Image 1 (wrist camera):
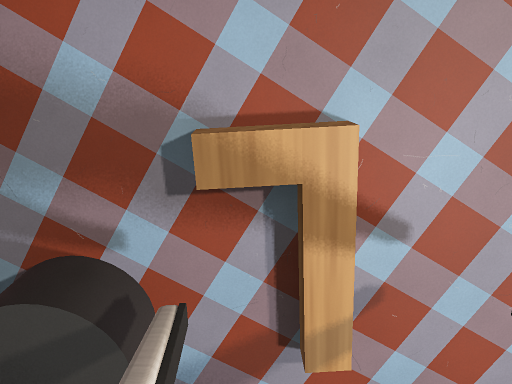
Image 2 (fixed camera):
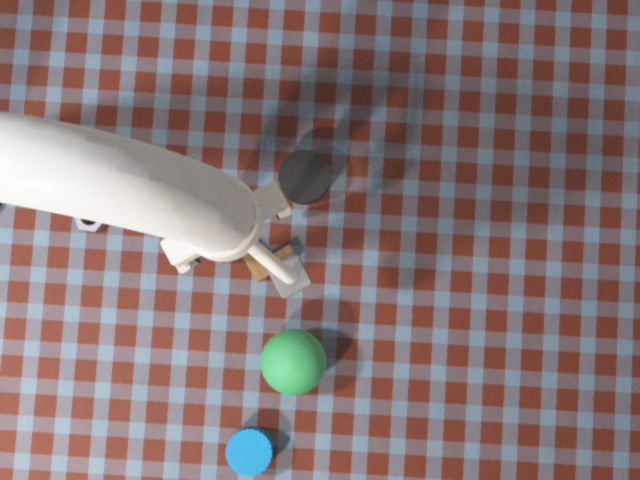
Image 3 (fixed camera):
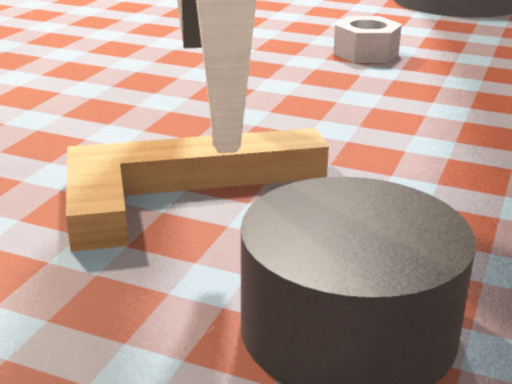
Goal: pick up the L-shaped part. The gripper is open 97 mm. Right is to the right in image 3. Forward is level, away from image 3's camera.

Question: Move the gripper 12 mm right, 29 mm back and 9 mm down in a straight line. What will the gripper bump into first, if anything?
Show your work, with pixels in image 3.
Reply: Path of the gripper's tip: [206, 88] to [239, 145]
Height above the table: 35 mm to 25 mm
After 21 mm, a finger hits the cylinder at [266, 193].
Answer: The cylinder
